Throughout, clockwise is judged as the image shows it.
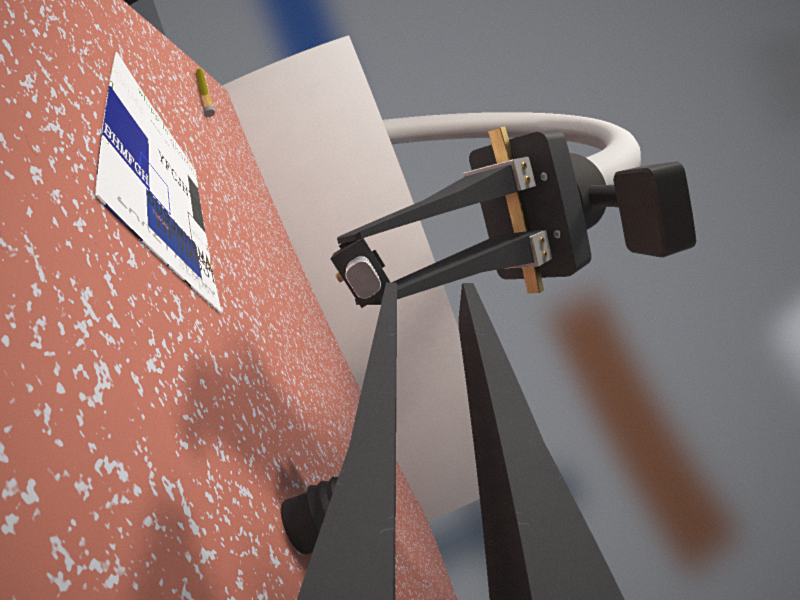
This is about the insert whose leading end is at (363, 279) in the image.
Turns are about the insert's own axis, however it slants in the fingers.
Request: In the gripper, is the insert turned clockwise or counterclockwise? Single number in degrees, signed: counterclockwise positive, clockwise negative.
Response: 16
